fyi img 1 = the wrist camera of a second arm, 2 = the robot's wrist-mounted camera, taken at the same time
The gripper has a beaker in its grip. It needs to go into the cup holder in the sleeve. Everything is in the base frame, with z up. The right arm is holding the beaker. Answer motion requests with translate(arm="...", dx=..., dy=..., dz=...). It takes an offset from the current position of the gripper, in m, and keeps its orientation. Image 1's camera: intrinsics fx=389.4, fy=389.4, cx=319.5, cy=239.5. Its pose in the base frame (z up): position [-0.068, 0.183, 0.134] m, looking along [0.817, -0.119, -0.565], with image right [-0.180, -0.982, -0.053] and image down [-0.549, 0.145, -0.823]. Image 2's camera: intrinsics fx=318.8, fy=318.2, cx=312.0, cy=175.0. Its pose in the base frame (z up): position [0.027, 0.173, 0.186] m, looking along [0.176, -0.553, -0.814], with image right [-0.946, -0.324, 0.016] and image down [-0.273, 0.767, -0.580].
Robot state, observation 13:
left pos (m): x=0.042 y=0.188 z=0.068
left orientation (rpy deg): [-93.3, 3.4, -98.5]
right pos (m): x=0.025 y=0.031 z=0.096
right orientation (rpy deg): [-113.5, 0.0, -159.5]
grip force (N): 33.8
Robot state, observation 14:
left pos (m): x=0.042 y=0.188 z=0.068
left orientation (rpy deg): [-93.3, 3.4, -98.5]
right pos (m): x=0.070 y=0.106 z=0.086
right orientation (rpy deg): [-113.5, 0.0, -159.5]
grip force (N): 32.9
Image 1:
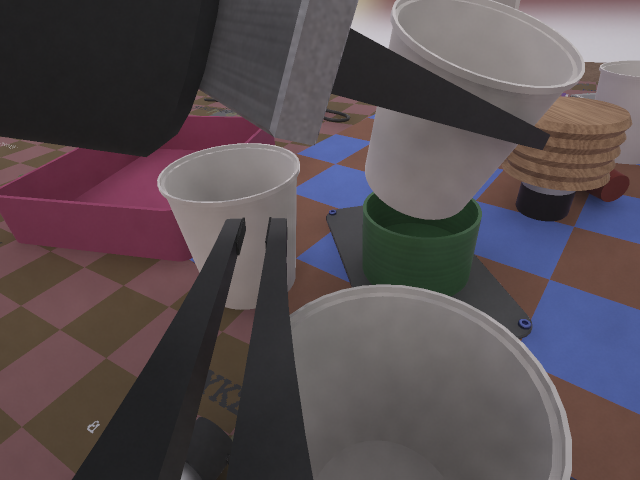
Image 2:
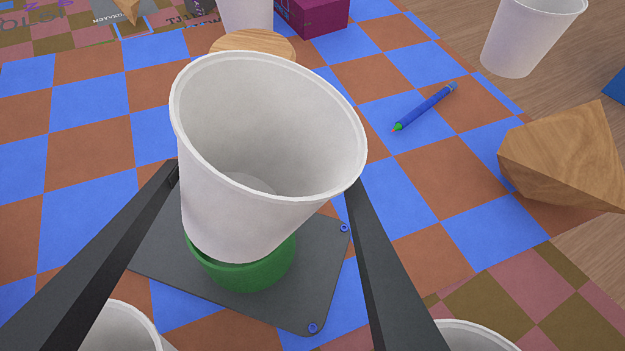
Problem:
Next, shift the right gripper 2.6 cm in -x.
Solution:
translate(arm="right", dx=-0.026, dy=0.000, dz=0.000)
